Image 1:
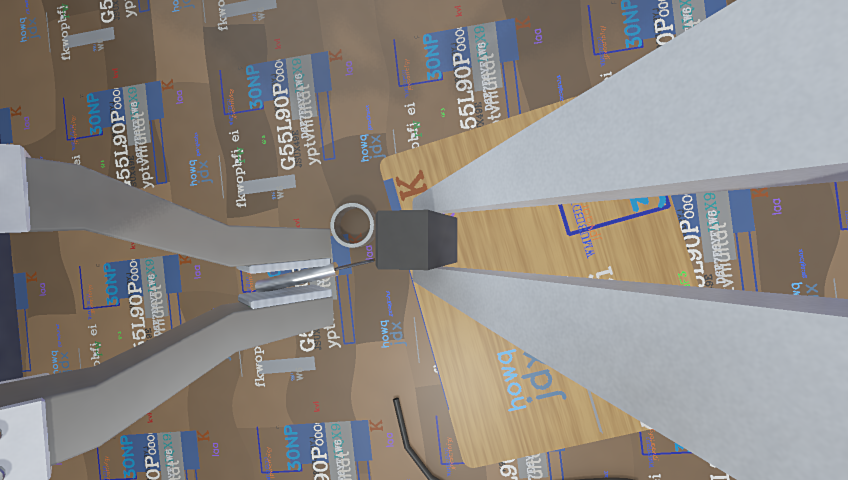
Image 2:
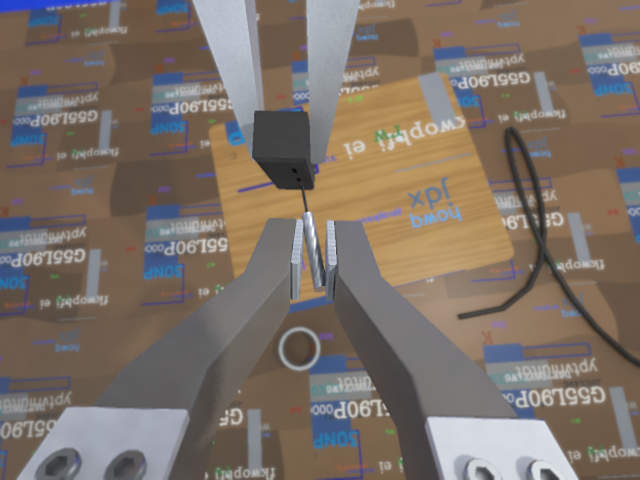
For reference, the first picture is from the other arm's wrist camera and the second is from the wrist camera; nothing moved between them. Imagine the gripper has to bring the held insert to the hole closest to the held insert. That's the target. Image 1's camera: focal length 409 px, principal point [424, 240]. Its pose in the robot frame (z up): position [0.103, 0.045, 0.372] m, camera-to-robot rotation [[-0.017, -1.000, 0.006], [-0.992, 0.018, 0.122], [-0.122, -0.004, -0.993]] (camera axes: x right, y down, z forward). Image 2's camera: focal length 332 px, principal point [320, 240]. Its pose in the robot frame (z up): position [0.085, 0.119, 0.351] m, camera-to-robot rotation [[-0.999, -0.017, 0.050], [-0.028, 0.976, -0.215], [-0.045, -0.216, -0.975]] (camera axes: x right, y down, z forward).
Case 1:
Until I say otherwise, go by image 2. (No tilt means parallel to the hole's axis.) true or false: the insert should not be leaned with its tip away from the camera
true
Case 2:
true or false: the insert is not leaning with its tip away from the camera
false
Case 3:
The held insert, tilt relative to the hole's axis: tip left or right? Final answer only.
Left
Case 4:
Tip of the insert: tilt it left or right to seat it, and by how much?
Right by 10.9°
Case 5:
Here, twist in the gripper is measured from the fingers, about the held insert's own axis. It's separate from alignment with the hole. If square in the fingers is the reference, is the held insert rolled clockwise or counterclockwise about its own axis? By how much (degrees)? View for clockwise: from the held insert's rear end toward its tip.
Unclear from this view: probably between 24.0 degrees clockwise and 7.0 degrees counterclockwise. A closer look or another angle would help.
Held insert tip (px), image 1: [374, 259]
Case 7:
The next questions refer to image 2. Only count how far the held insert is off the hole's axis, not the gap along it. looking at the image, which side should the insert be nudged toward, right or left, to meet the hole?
left
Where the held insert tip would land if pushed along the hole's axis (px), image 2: [302, 171]
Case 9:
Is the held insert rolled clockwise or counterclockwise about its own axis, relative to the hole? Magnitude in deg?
Unclear from this view: somewhere between 23.0 degrees clockwise and 8.0 degrees counterclockwise. I'd look again from closer, or from another side.
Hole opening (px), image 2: [294, 170]
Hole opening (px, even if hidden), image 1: [387, 251]
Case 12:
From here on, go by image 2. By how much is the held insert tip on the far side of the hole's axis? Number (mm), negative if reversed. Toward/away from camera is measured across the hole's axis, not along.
+0.6
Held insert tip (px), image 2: [301, 185]
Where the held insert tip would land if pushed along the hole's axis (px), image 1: [388, 260]
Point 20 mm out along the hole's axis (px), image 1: [329, 251]
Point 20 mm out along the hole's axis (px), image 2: [292, 229]
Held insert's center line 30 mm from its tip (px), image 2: [317, 268]
